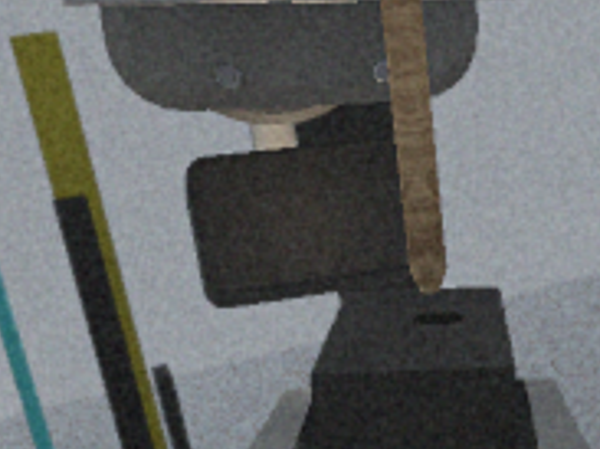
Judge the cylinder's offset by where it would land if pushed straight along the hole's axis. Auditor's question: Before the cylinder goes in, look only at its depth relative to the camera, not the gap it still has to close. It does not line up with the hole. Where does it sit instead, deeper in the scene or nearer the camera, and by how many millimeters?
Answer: Deeper in the scene, 10.8 mm

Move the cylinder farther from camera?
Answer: No

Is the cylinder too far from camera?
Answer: Yes

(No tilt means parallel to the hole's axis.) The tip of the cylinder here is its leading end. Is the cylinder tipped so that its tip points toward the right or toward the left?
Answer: Its tip points toward the right.

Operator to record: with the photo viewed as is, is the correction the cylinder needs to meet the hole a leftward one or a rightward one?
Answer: Rightward

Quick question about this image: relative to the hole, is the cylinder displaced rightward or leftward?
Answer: It's displaced leftward.
